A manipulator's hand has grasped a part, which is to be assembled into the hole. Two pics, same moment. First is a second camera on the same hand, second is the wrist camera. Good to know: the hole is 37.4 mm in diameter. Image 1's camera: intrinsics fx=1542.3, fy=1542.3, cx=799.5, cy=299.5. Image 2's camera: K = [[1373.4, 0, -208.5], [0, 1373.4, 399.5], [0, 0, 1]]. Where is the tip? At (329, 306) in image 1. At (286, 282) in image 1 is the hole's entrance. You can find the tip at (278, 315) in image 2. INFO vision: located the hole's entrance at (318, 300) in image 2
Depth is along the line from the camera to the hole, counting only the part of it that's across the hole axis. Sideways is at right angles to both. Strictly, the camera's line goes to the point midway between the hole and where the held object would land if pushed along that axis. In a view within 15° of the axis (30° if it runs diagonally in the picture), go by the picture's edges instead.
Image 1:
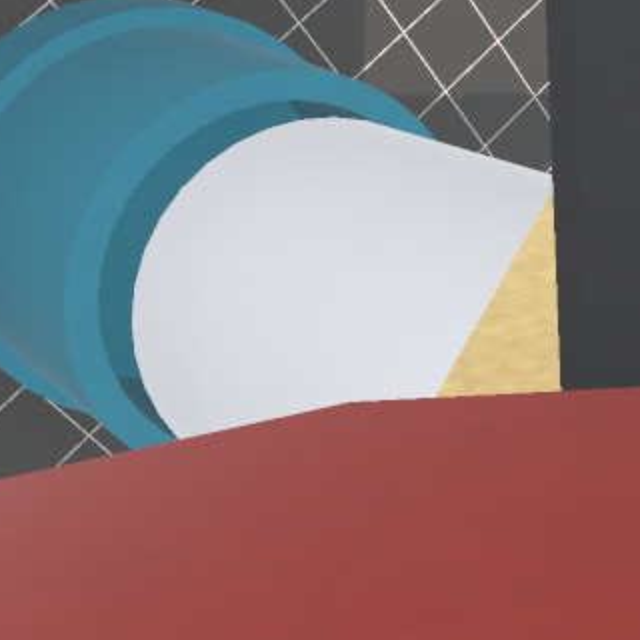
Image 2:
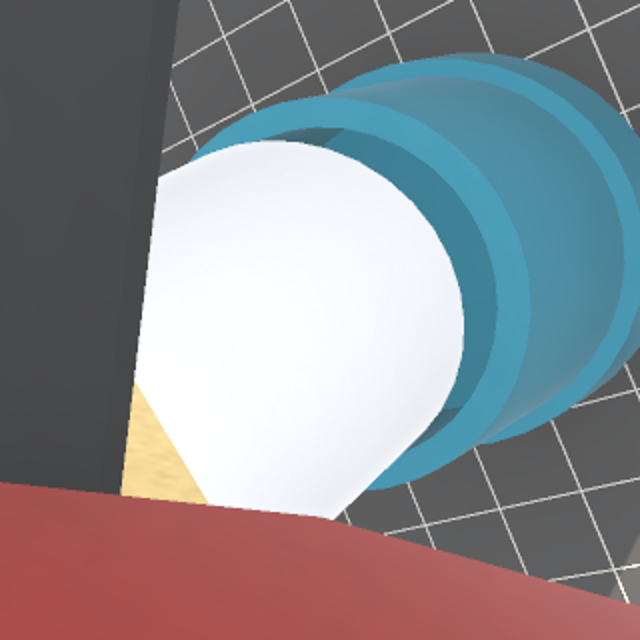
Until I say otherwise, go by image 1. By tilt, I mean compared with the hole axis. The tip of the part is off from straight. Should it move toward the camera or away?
toward

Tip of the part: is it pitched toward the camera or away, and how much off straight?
Away, 7°
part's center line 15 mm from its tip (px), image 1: (397, 341)
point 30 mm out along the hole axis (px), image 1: (449, 372)
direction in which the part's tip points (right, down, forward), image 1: [-0.64, -0.21, 0.74]
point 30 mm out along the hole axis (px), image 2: (165, 359)
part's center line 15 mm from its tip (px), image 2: (212, 360)
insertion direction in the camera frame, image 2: [0.73, -0.23, 0.64]
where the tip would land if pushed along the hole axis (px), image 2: (318, 299)
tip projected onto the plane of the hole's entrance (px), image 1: (286, 282)

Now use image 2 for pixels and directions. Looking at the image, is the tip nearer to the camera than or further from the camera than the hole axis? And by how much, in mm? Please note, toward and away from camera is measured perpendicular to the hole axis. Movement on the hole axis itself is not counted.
0.0 mm
